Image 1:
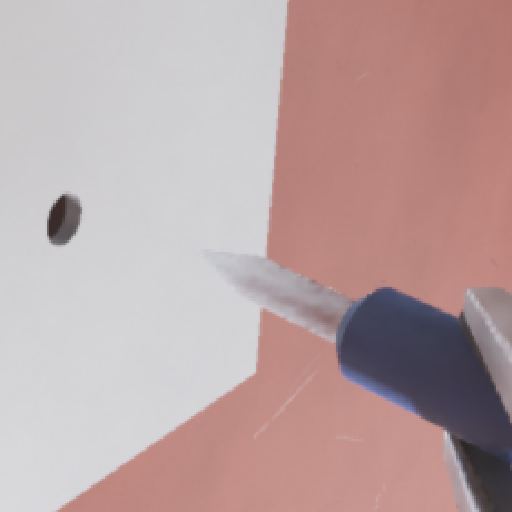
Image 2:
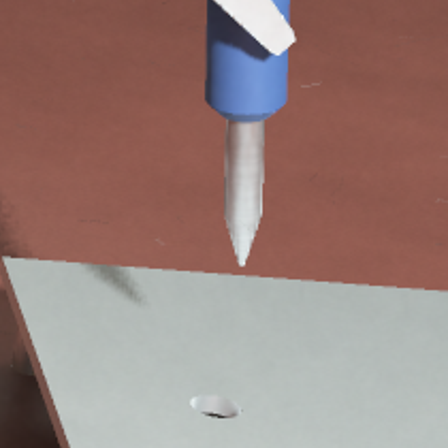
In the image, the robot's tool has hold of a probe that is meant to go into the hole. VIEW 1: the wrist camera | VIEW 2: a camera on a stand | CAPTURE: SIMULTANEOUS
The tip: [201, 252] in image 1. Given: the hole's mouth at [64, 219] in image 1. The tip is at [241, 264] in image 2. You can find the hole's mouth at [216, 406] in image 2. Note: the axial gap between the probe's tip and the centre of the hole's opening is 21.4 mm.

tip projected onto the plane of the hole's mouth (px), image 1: [66, 209]
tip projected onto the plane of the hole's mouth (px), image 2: [216, 402]
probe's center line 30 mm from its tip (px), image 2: [246, 67]
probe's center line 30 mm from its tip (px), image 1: [406, 351]
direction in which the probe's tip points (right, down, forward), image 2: [-0.01, 0.92, 0.40]
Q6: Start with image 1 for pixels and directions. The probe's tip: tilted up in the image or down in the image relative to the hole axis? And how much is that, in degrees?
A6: up, 7°
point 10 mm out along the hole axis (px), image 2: [227, 342]
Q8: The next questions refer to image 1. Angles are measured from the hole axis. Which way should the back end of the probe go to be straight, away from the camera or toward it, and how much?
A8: Away from the camera, 7 degrees.
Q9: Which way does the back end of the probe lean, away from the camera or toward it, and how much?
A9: Toward the camera, 7 degrees.
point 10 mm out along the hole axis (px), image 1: [124, 238]
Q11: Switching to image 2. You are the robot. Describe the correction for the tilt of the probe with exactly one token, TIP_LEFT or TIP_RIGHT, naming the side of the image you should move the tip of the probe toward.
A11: TIP_LEFT
